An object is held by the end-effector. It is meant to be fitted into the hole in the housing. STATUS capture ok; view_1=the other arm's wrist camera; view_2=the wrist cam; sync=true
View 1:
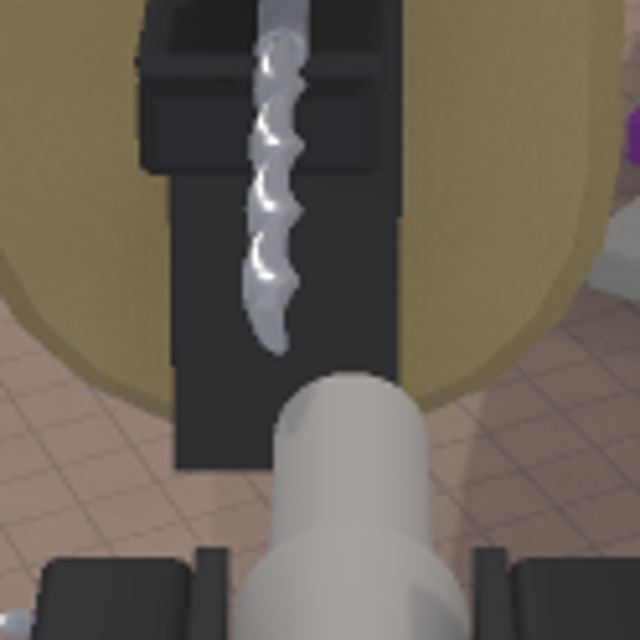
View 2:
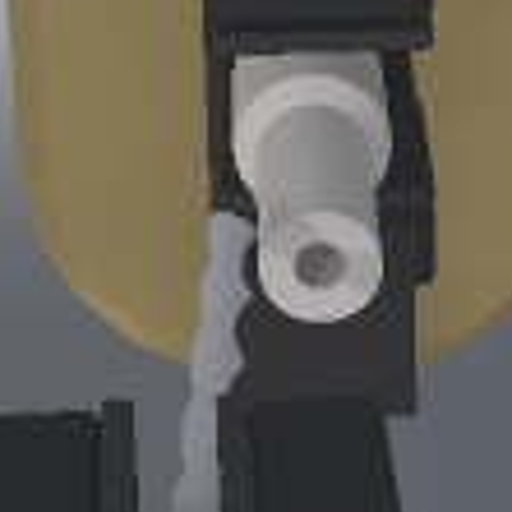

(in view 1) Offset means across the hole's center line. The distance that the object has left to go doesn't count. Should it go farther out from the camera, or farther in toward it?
Farther out from the camera, 5.2 mm.
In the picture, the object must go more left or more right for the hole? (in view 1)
More right
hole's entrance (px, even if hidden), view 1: x=350, y=441
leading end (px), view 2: x=234, y=225
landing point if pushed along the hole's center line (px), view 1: x=268, y=347
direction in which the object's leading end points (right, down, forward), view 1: [0.00, 0.39, -0.92]
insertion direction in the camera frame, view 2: [0.00, -0.34, 0.94]
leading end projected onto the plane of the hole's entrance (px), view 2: x=234, y=211
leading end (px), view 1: x=269, y=329
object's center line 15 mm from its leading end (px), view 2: x=219, y=350
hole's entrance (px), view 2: x=320, y=267
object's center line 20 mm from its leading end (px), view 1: x=277, y=147
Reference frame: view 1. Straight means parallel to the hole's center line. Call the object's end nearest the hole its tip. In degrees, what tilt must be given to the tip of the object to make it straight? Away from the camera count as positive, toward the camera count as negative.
-3°
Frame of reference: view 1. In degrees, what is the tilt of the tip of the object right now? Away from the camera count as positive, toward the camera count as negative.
+3°
